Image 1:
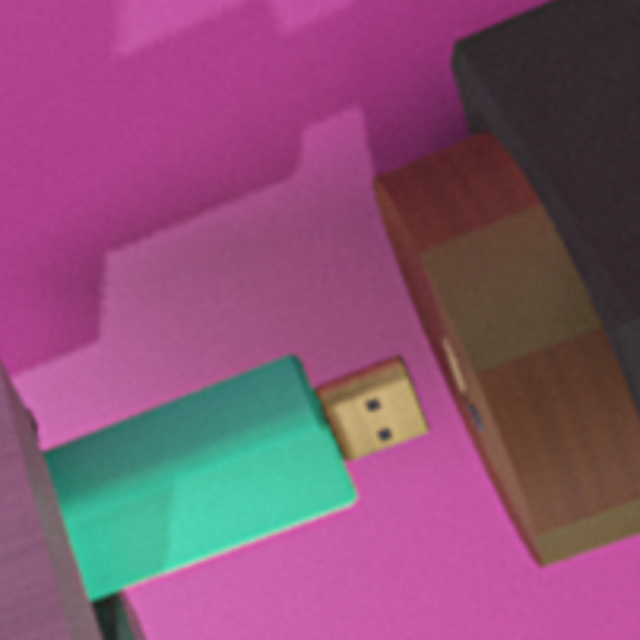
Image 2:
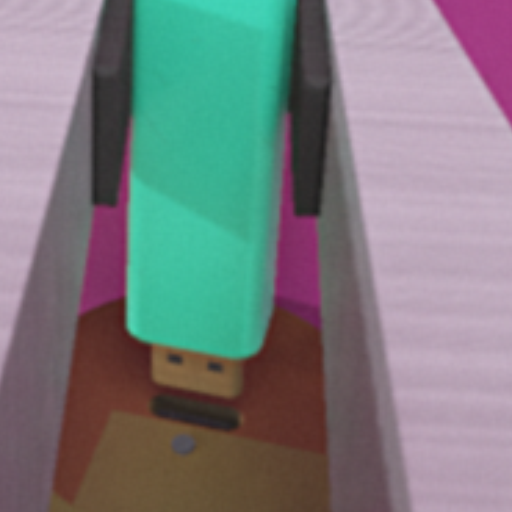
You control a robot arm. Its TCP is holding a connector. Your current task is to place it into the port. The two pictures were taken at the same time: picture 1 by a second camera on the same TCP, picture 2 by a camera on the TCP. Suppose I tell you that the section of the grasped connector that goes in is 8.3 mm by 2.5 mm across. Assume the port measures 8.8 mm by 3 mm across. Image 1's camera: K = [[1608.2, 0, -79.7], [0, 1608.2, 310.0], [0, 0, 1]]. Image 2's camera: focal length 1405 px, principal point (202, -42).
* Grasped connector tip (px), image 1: (415, 392)
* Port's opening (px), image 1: (458, 377)
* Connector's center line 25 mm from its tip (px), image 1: (114, 507)
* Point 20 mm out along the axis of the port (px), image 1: (212, 470)
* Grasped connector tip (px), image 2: (196, 382)
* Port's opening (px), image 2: (194, 412)
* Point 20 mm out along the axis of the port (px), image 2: (204, 229)
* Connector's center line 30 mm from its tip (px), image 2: (211, 92)
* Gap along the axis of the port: 0.003 m
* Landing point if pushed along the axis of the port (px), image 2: (195, 411)
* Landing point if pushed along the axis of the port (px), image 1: (458, 376)
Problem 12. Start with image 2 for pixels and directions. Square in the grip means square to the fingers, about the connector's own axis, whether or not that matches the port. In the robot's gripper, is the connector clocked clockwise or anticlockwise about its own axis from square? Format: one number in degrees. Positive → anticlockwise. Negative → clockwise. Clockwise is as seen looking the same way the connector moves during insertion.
-11.9
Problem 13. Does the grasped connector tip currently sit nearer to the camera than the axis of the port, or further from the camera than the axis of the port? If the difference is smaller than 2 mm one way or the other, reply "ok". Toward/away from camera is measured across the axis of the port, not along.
ok
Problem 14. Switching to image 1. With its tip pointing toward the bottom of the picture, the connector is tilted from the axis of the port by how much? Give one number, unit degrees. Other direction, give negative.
-0.1
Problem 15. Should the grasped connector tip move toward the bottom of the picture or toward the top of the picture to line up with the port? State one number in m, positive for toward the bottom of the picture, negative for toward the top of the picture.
0.000
